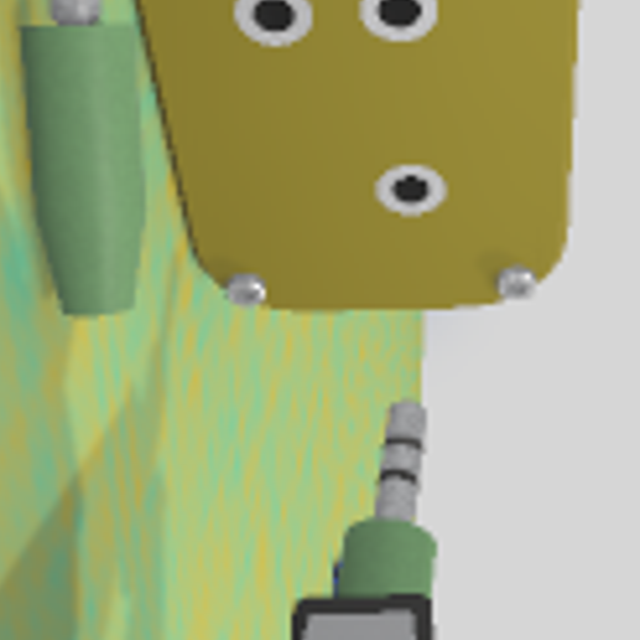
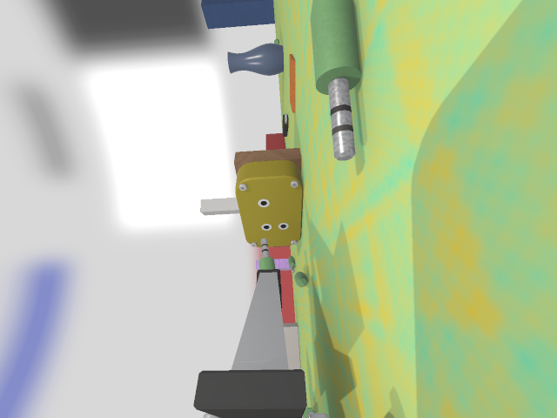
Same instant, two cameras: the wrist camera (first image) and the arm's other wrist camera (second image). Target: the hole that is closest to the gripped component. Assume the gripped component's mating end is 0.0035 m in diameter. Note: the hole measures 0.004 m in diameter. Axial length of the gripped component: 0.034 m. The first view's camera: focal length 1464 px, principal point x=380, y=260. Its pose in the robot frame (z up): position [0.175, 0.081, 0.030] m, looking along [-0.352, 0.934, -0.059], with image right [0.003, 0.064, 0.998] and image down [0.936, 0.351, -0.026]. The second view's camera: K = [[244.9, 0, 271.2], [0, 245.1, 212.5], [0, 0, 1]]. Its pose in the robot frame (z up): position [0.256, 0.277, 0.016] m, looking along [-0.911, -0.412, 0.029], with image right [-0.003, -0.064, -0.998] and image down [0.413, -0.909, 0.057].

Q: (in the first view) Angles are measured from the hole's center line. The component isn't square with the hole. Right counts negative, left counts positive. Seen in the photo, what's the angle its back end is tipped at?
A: 6°
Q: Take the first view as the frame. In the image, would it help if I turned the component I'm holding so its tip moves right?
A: No
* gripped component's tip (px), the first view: x=408, y=407
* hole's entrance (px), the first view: x=411, y=189
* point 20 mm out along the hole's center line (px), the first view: x=409, y=338
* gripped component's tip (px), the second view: x=263, y=239
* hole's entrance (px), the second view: x=263, y=203
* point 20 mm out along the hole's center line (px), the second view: x=263, y=227
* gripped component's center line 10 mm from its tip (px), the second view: x=265, y=254
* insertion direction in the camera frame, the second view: [-0.02, -0.73, 0.69]
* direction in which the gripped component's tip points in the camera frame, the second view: [-0.12, -0.70, 0.70]
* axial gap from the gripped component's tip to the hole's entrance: 28 mm
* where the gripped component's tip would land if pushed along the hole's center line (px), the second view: x=263, y=203
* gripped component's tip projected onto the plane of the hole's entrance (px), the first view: x=410, y=189
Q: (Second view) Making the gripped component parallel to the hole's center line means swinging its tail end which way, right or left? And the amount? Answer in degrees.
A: 6 degrees left
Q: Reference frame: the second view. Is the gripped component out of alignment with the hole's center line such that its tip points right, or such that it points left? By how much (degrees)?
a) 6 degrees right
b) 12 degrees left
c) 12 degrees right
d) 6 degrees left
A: d
